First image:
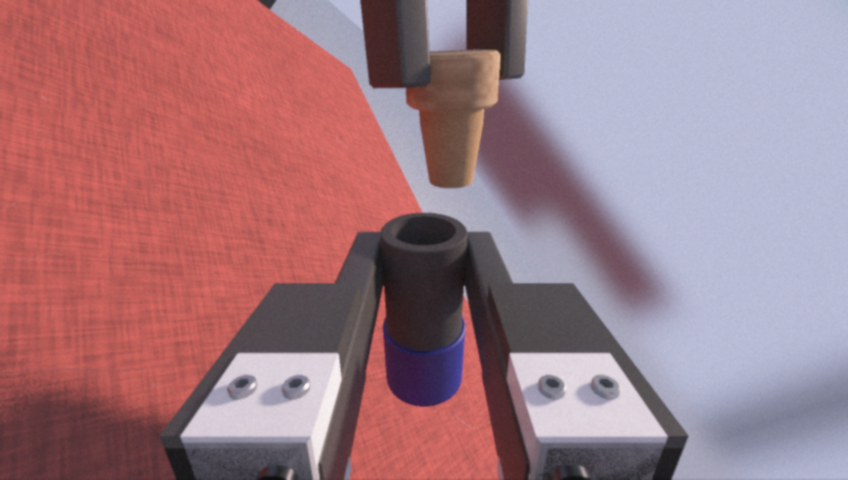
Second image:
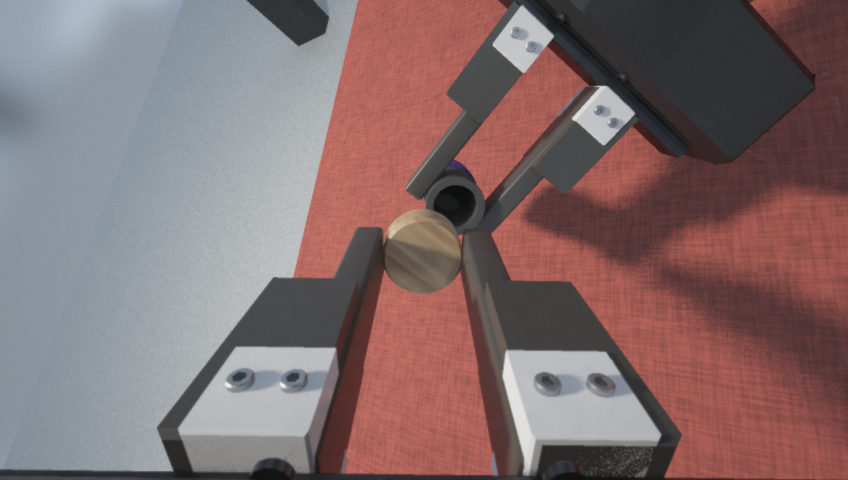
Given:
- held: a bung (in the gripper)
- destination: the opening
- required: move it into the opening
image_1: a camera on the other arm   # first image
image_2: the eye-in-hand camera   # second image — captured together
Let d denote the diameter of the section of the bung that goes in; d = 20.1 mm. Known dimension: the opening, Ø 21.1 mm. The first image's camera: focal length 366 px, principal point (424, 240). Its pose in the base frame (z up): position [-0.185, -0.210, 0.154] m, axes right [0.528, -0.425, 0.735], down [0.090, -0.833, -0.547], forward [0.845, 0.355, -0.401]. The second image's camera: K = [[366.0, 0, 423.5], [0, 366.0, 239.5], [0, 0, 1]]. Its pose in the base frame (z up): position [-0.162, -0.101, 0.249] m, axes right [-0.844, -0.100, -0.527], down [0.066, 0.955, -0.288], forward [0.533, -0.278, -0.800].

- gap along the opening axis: 11.6 mm
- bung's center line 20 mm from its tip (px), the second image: (421, 240)
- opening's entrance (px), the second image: (455, 207)
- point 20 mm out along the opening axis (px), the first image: (423, 170)
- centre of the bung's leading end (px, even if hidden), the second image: (420, 226)
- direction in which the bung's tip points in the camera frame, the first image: [0.03, 0.87, 0.49]
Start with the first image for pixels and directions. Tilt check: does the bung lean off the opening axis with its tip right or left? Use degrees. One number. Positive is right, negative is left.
+2
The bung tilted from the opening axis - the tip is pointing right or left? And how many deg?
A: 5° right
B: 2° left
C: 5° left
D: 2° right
D
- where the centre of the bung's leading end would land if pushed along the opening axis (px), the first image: (449, 211)
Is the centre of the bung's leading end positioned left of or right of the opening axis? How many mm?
8.8 mm right
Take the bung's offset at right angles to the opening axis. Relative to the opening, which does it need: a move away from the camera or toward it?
toward
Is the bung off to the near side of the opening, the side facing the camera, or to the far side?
far
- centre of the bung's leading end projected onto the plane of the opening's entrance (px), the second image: (420, 219)
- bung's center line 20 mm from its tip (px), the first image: (451, 121)
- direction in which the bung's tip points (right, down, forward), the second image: [-0.03, -0.32, 0.95]
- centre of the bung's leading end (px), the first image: (450, 180)
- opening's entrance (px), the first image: (423, 229)
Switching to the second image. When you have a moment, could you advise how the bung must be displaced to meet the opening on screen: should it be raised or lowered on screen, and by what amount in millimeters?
Raised, 5.9 mm
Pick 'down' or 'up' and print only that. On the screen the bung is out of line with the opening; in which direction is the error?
down
